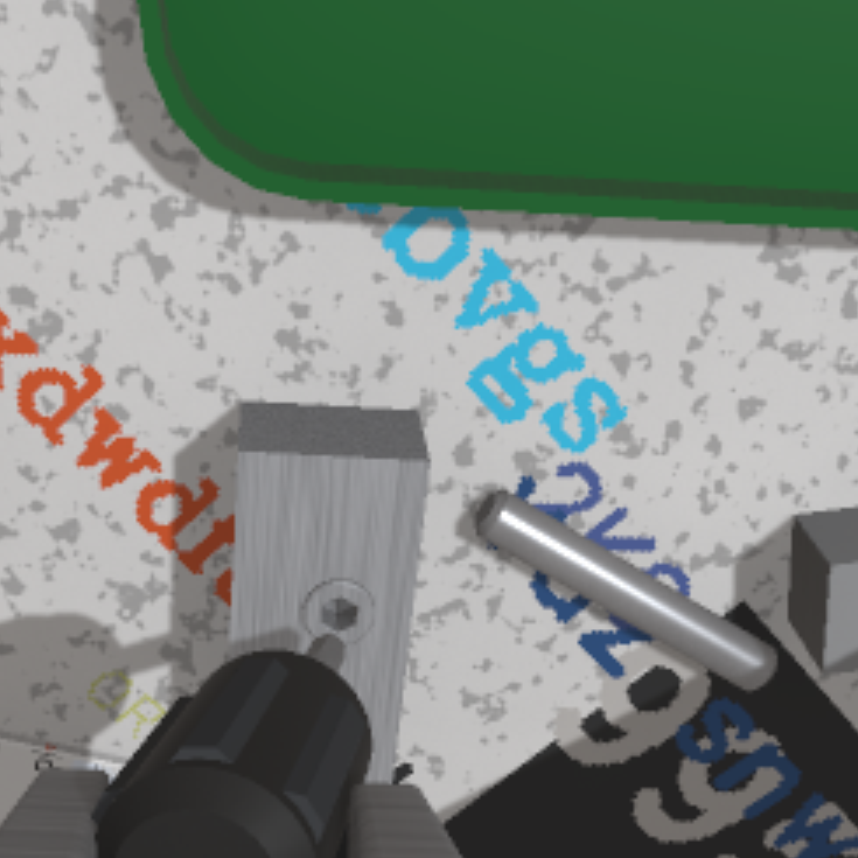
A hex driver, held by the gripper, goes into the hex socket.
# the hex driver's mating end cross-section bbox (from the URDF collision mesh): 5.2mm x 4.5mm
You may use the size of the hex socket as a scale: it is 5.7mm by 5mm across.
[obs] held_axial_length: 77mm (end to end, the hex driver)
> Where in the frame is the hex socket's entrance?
(339, 615)
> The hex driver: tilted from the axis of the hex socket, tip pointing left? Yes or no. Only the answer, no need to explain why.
No
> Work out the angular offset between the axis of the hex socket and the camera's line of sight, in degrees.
27
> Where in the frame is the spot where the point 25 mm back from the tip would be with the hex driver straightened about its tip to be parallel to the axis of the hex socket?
(336, 744)
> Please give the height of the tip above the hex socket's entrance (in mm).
10
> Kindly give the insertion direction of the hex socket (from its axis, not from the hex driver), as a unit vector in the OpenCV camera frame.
[-0.01, -0.54, 0.84]
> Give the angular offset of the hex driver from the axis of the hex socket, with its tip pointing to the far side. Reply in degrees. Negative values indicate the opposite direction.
13
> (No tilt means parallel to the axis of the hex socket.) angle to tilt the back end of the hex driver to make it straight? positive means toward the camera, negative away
-13°
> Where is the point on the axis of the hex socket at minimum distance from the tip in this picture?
(342, 649)
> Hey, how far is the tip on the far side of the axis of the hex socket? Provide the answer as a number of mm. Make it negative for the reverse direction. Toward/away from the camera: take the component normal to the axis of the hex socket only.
0
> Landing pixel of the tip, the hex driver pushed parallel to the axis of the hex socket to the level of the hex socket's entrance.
(326, 614)
